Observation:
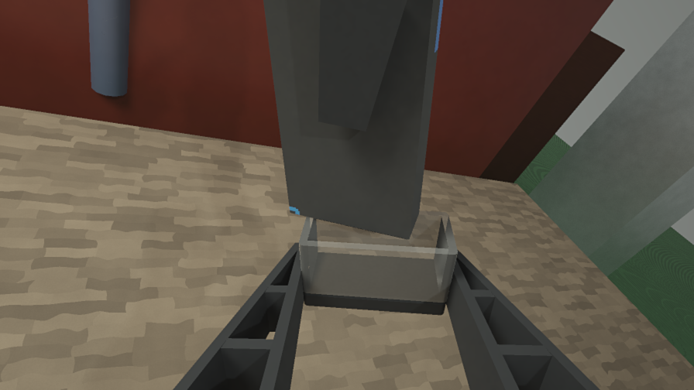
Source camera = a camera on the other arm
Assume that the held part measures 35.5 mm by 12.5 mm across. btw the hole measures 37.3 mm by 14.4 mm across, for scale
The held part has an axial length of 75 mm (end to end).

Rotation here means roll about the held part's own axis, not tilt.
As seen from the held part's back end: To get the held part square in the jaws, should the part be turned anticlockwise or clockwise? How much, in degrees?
Anticlockwise, 16 degrees
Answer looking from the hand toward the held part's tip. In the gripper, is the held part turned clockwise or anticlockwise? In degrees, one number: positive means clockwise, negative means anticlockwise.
+16
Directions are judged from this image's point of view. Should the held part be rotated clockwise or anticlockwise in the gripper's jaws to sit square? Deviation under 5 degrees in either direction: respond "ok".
Anticlockwise
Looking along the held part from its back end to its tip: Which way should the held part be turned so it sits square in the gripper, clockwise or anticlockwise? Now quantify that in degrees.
Anticlockwise, 16 degrees
